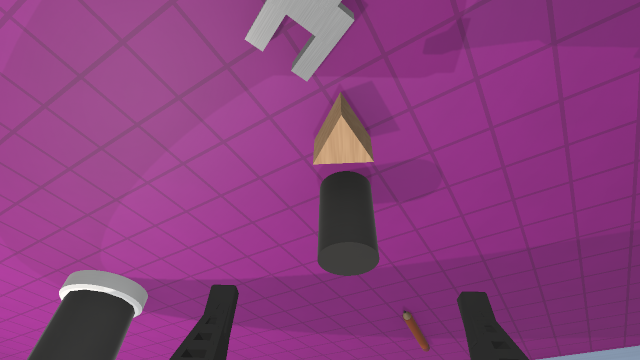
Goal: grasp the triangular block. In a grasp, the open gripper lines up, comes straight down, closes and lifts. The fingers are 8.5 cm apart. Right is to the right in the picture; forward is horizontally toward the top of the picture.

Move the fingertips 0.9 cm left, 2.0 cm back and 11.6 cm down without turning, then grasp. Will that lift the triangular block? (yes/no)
yes

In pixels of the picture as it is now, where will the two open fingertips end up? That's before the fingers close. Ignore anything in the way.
(265, 142) and (390, 145)

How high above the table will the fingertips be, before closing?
1.0 cm
